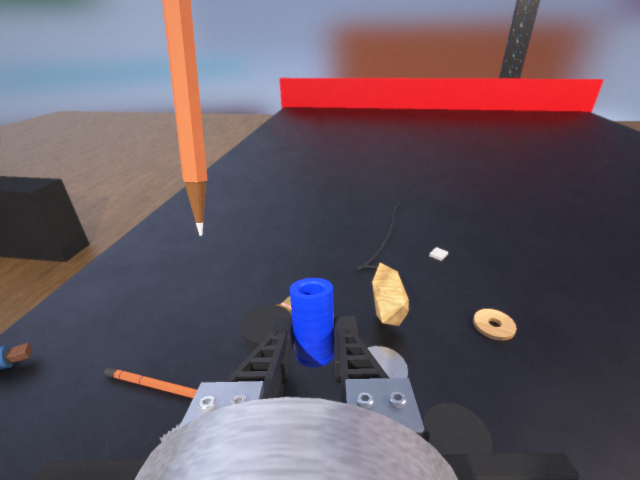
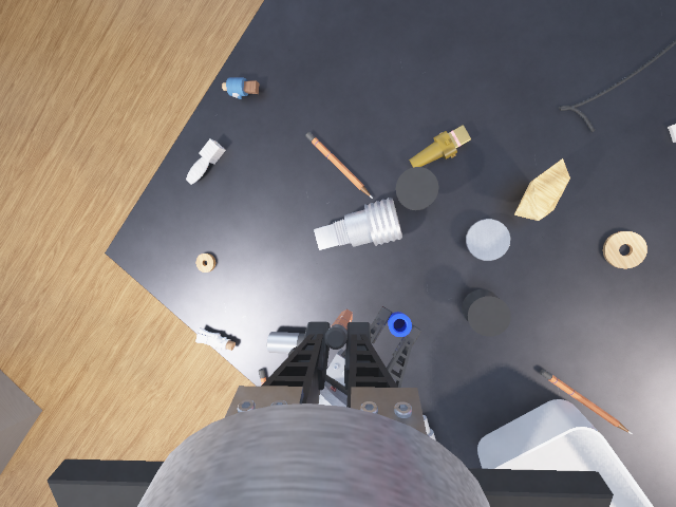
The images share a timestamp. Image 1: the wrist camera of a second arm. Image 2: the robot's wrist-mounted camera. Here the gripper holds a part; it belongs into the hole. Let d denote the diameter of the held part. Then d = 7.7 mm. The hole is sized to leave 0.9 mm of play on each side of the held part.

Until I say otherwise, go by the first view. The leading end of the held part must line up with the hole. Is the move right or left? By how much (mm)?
Right, 36.3 mm

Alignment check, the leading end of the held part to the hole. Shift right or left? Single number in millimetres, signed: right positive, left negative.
36.3

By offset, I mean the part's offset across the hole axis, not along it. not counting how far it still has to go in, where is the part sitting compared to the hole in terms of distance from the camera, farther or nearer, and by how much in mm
nearer, 1.7 mm

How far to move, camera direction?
1.7 mm away from the camera.

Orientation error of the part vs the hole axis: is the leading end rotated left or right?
Left

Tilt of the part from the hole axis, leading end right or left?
Left
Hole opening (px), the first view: (311, 287)
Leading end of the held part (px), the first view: (200, 235)
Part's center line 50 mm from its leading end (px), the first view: (183, 68)
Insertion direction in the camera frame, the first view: [0.04, 0.94, 0.34]
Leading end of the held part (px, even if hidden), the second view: (348, 312)
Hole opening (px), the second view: (400, 325)
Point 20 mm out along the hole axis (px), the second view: (401, 327)
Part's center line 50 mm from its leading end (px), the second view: (344, 320)
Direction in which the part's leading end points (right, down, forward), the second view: [0.05, 0.09, 0.99]
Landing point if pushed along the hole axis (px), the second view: (351, 311)
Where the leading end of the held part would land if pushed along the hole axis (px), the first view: (212, 303)
